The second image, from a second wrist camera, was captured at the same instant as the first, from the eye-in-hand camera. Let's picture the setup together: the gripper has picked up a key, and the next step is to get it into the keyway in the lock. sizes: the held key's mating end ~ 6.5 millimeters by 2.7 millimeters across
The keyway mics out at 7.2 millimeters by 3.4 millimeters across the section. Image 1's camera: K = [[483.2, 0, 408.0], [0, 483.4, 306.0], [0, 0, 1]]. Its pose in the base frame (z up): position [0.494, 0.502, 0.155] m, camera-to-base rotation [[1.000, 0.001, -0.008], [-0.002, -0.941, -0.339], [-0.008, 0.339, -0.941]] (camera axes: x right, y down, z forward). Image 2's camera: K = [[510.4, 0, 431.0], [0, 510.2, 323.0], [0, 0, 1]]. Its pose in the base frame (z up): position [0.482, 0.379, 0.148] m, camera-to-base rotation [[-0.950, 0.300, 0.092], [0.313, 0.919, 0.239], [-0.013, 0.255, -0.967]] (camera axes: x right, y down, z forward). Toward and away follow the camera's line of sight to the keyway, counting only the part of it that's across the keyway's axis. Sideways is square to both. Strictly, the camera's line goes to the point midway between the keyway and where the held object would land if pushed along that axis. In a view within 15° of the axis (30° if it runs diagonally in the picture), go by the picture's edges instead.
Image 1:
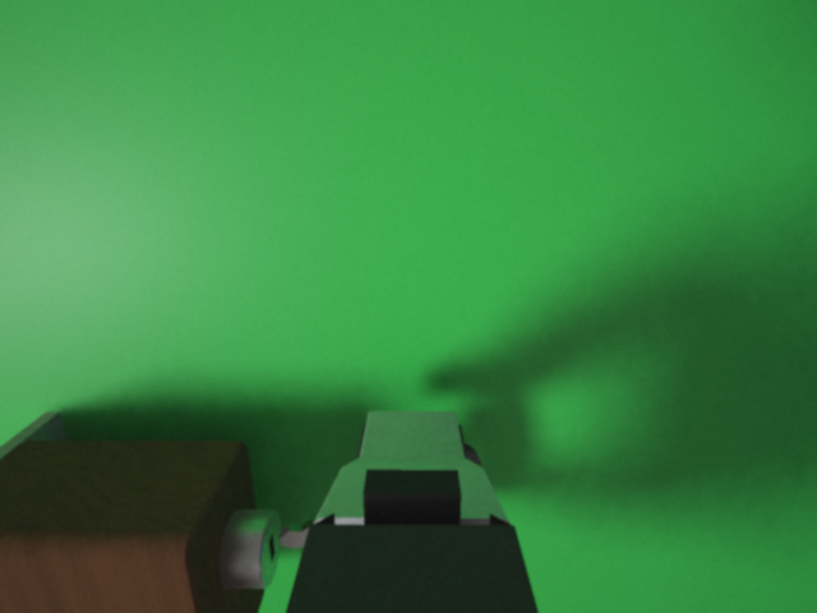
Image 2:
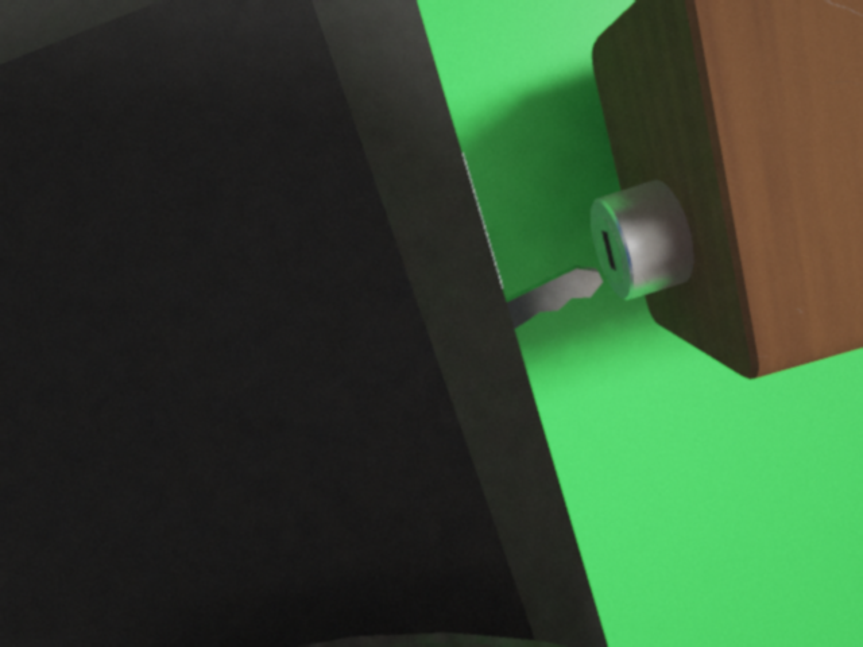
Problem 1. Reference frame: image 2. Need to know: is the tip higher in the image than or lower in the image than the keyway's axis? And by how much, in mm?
lower, 4 mm

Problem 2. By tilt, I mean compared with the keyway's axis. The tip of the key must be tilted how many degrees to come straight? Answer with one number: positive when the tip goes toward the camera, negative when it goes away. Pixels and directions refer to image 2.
-13°

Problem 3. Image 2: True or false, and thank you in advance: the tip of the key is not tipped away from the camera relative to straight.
True

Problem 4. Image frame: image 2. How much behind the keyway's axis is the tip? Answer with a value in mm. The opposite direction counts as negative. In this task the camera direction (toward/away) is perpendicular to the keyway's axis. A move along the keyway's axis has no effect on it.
0

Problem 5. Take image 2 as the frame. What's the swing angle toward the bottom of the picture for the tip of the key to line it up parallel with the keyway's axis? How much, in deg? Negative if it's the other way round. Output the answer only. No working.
8

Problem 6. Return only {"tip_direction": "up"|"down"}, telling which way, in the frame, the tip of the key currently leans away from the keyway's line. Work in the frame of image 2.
{"tip_direction": "up"}
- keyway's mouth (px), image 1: [271, 548]
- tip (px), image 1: [280, 538]
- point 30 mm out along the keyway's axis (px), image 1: [385, 548]
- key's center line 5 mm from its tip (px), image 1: [299, 533]
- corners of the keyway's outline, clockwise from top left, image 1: [272, 532], [274, 553], [271, 563], [268, 542]
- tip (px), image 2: [599, 274]
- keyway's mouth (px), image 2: [609, 250]
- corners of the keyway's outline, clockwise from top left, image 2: [601, 230], [607, 231], [617, 271], [610, 268]
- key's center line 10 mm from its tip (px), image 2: [547, 299]
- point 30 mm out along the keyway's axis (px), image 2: [447, 301]
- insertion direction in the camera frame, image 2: [0.95, -0.30, -0.09]
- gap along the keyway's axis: 3 mm
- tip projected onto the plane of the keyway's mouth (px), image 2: [614, 270]
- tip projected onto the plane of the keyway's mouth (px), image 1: [270, 538]

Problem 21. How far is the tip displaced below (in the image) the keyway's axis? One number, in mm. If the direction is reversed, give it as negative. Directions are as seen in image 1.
-2

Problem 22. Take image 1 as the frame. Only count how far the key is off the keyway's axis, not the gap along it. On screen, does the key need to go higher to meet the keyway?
No
